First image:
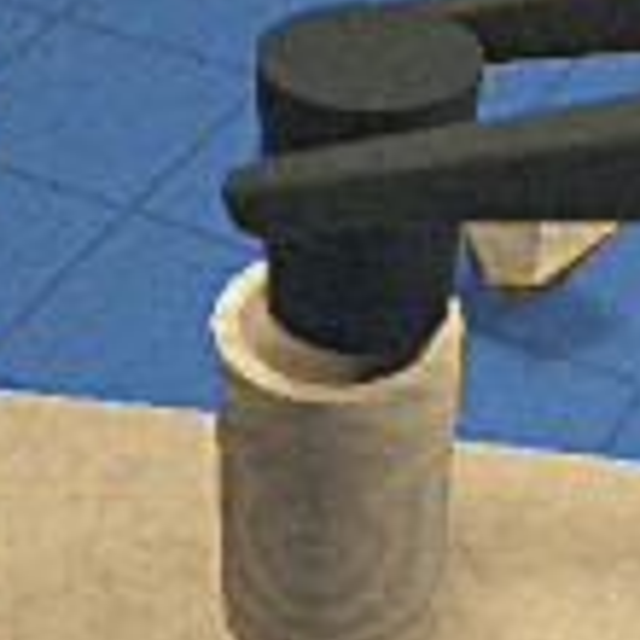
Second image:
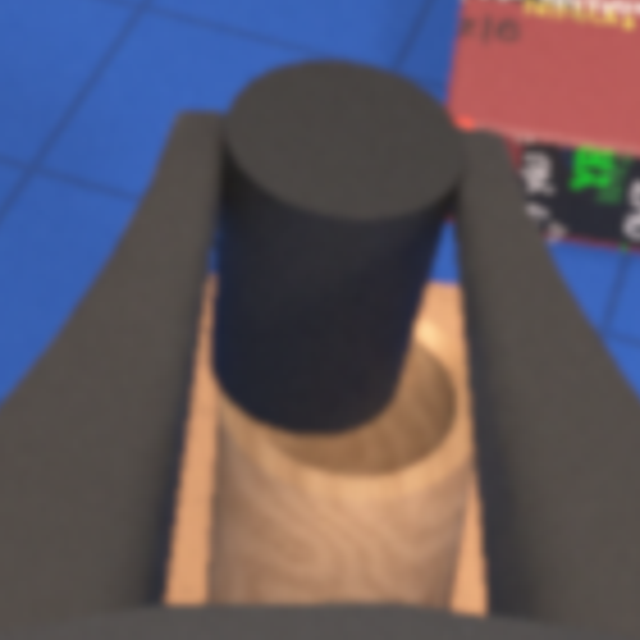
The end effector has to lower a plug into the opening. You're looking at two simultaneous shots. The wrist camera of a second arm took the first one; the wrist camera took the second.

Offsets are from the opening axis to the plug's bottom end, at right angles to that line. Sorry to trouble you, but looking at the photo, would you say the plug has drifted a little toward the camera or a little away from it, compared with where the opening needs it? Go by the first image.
toward
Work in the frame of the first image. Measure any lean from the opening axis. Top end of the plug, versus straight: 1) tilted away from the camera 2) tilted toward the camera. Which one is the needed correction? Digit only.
2
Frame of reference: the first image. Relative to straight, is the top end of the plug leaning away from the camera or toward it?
It leans 3 degrees away from the camera.
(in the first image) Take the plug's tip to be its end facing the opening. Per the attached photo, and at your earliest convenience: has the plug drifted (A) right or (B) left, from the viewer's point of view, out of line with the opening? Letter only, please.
A
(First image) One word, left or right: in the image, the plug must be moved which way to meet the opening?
left
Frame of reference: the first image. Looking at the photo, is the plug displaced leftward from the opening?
No
